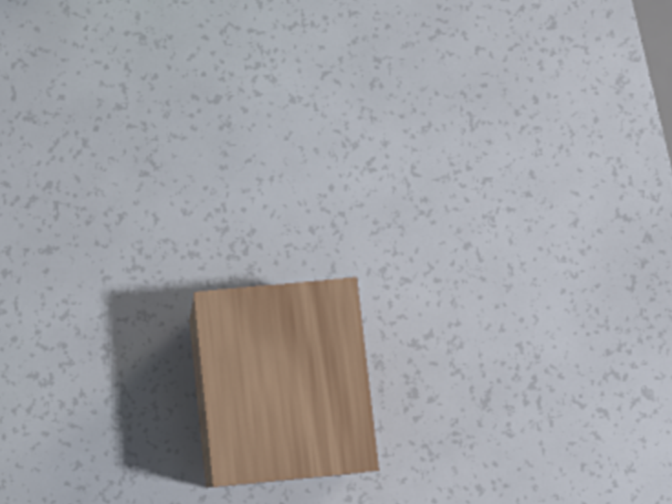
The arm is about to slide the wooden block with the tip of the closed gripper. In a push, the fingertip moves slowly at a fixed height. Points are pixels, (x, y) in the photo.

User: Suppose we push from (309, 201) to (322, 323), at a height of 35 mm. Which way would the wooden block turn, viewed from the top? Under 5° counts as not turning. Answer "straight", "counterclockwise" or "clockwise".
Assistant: clockwise
